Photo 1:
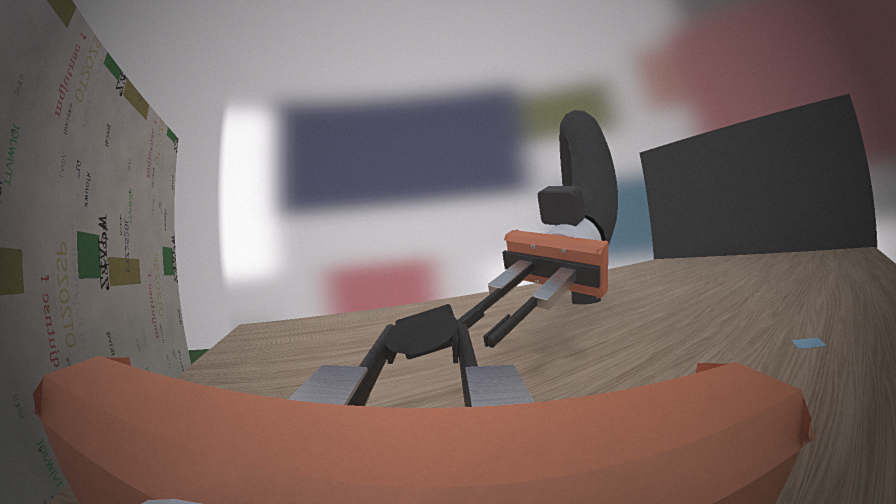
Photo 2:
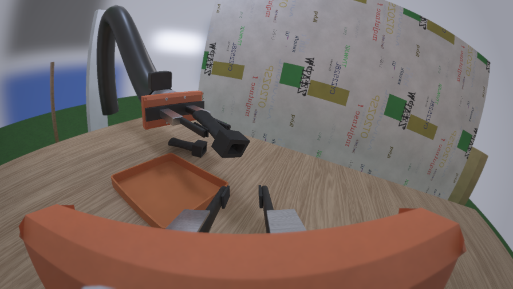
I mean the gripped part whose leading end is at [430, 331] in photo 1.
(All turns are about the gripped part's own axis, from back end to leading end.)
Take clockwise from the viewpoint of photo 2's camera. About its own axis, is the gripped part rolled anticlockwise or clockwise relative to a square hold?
Clockwise

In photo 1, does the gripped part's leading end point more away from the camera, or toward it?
Away

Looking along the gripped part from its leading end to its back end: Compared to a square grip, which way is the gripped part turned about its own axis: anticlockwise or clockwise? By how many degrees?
17° clockwise
